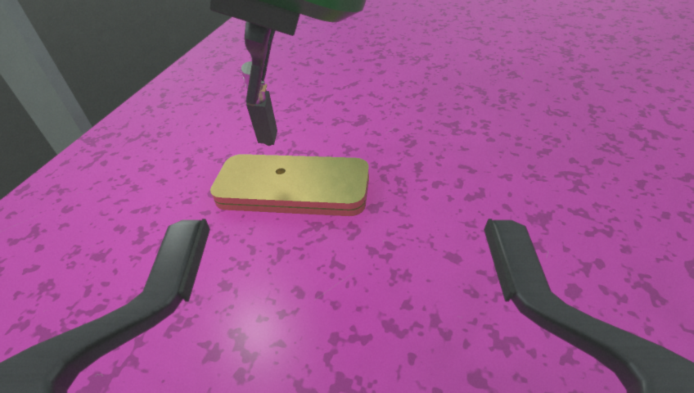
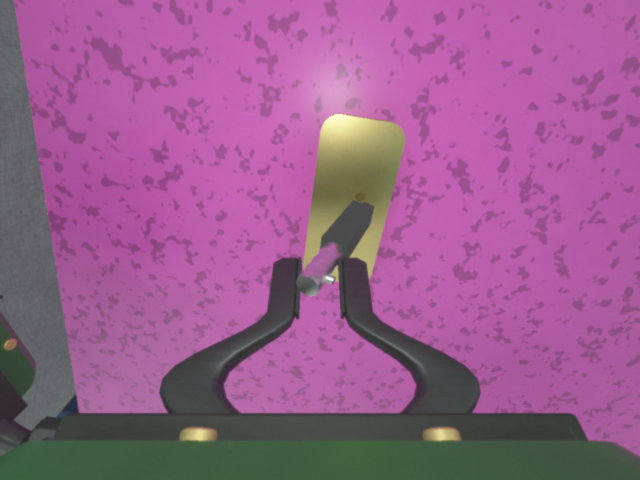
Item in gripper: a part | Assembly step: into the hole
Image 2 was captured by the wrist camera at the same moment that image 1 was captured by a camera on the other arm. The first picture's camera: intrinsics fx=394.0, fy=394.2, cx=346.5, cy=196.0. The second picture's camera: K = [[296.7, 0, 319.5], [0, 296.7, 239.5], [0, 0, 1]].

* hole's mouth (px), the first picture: (280, 171)
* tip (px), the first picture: (269, 142)
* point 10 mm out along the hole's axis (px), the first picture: (277, 156)
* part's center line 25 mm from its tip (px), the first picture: (261, 112)
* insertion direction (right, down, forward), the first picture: [0.06, 0.73, 0.68]
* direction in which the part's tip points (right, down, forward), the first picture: [-0.04, 0.43, 0.90]
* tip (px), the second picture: (365, 207)
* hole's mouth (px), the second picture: (360, 198)
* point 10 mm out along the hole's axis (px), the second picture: (362, 205)
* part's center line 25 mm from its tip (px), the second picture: (344, 235)
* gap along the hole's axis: 19.1 mm
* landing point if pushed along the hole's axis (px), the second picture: (362, 193)
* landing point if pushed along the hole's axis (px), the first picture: (276, 170)
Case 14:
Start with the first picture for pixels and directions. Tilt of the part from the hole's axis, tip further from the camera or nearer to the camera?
further
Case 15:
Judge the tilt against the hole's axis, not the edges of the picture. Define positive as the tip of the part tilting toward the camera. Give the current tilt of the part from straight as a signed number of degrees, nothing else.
-22.2
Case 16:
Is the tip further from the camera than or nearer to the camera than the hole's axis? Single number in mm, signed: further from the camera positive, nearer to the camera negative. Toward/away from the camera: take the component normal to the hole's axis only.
1.2
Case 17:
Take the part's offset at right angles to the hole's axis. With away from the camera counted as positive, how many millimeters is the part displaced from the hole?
1.2 mm
